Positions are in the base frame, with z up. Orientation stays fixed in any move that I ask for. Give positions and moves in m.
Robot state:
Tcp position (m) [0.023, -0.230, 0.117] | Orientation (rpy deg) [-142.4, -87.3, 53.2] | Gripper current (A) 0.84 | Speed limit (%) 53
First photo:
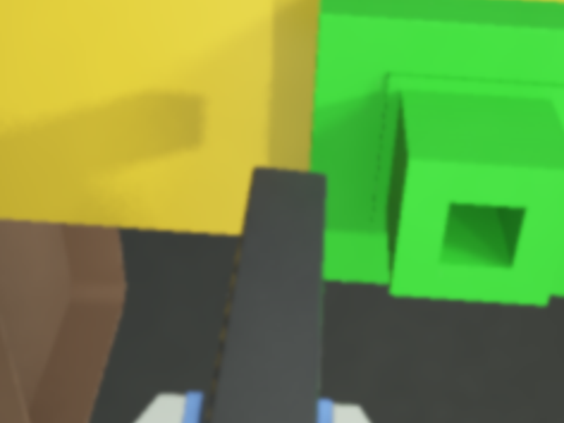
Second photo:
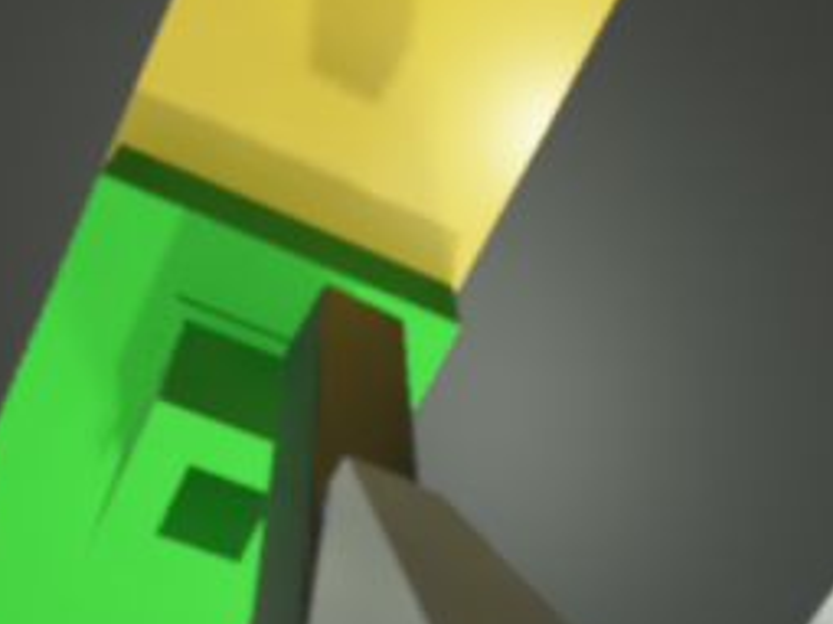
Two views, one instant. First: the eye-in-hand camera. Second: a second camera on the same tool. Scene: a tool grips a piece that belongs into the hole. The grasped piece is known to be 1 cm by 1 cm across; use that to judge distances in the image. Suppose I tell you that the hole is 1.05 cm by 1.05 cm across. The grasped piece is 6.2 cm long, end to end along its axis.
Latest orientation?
[-142.4, -87.3, 53.2]
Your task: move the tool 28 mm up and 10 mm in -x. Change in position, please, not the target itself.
[-0.010, 0.000, 0.028]
